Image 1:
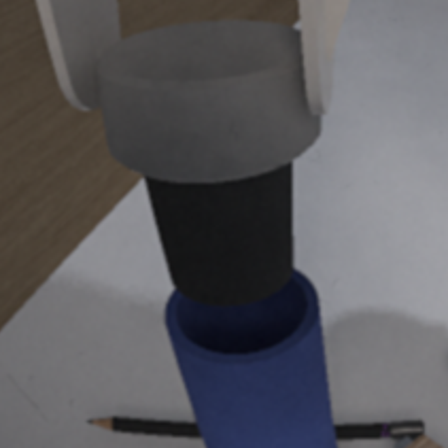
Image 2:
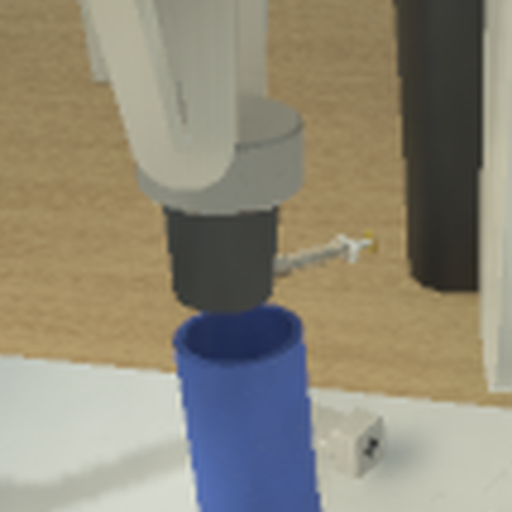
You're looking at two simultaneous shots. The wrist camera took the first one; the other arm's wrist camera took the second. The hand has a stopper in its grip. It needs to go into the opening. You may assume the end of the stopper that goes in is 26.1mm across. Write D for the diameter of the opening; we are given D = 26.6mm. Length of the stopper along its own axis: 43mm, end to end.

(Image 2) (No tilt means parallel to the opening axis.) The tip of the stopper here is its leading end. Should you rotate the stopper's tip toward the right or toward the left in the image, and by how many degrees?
Toward the right, 5°
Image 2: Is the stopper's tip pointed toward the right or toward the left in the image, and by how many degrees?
Toward the left, 5°
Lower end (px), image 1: (231, 268)
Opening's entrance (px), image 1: (241, 306)
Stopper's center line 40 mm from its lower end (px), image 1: (207, 62)
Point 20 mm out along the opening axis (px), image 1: (226, 227)
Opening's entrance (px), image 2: (238, 332)
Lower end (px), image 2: (223, 289)
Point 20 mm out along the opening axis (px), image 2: (229, 258)
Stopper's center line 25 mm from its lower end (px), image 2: (221, 192)
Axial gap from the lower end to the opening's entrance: 12.0 mm
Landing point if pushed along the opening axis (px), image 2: (229, 333)
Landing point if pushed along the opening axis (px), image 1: (240, 313)
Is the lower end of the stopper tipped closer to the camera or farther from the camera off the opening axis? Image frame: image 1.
Closer
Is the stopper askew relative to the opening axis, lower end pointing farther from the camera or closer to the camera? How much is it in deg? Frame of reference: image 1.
Closer, 5°
